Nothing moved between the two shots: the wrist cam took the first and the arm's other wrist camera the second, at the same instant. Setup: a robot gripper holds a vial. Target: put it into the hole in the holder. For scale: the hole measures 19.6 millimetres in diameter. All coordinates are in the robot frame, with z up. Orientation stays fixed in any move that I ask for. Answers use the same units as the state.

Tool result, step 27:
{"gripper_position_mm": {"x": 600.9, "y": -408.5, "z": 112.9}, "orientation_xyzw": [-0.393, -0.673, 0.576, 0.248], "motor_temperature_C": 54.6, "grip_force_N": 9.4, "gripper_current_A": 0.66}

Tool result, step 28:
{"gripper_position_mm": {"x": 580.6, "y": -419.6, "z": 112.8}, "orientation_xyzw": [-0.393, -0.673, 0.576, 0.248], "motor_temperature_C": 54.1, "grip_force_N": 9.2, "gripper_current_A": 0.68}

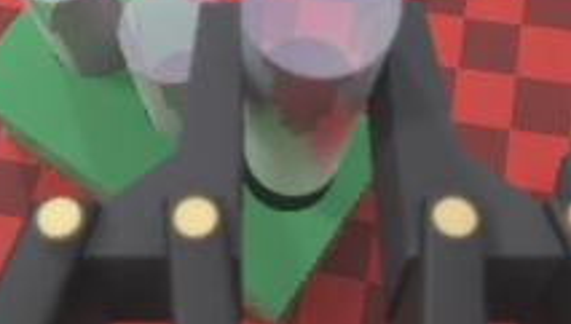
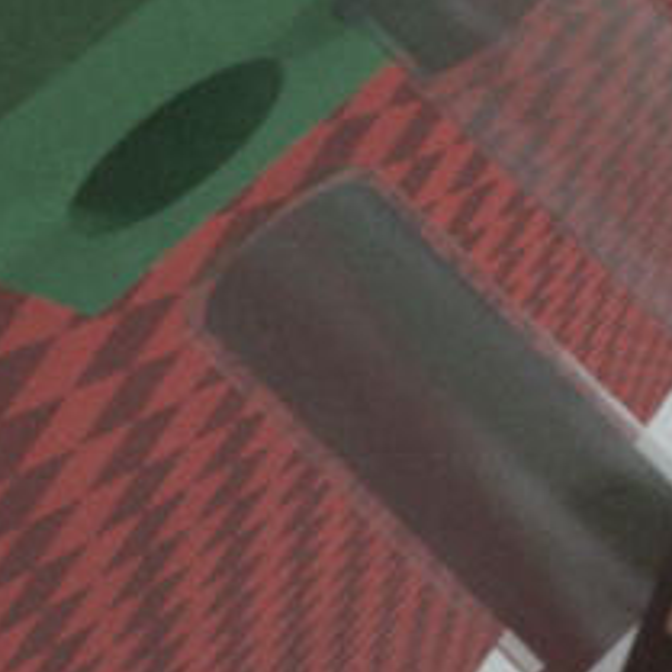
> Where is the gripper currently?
{"x": 580.6, "y": -419.6, "z": 112.8}

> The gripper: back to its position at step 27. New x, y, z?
{"x": 600.9, "y": -408.5, "z": 112.9}

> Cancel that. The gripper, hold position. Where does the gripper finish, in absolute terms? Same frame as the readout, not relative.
{"x": 580.6, "y": -419.6, "z": 112.8}
